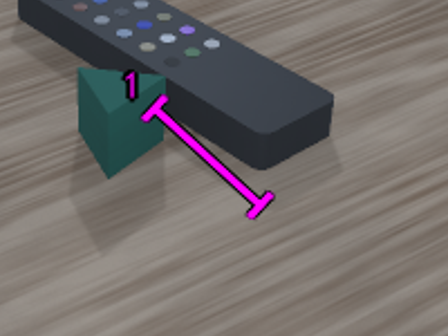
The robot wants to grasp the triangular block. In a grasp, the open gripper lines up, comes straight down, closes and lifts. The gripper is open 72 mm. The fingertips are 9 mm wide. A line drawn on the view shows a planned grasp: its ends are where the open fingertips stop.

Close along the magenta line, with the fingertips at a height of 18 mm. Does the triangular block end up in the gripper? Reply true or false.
false
